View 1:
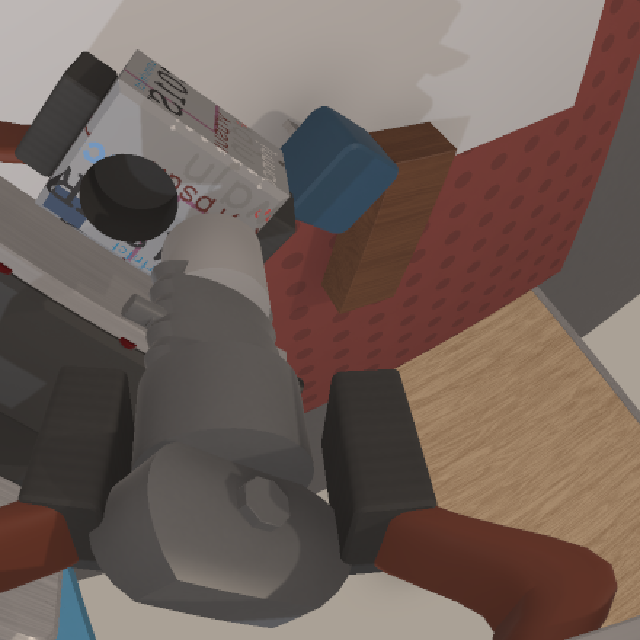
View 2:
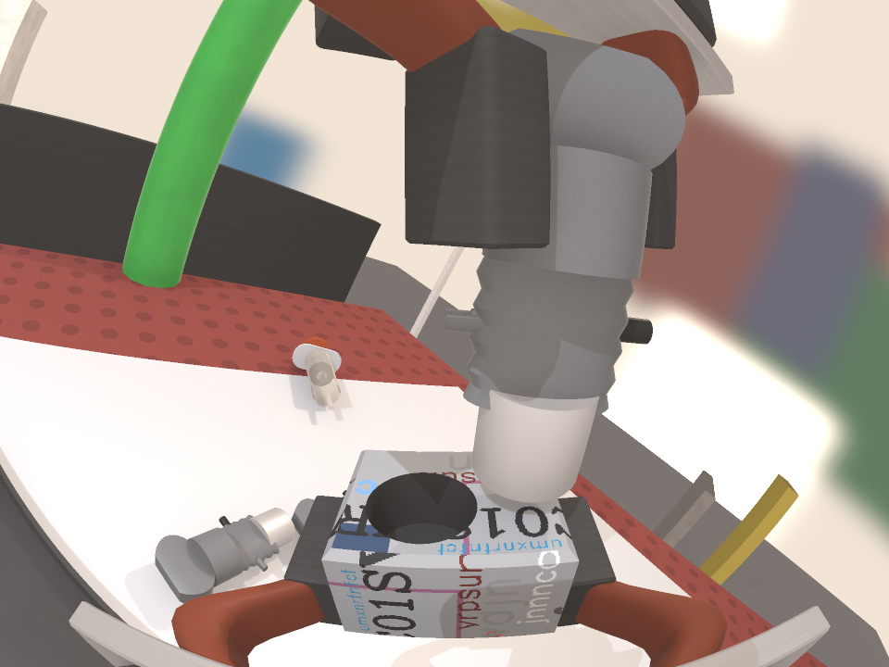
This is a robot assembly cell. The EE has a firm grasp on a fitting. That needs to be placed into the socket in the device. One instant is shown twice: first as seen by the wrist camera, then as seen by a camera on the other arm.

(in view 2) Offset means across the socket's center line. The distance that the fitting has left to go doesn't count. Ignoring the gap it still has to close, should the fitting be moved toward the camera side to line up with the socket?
Yes
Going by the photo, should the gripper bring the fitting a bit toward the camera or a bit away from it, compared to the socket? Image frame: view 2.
A bit toward the camera, 4.2 mm.
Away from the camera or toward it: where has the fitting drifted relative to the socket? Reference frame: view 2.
Away from it
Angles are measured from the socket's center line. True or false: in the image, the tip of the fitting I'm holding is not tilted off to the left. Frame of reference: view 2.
False
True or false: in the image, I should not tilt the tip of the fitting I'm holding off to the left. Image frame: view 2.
True
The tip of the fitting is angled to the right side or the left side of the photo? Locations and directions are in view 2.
It is angled to the left side.
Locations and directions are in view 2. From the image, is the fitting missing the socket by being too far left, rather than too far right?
No
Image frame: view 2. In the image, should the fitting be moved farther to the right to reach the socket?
No
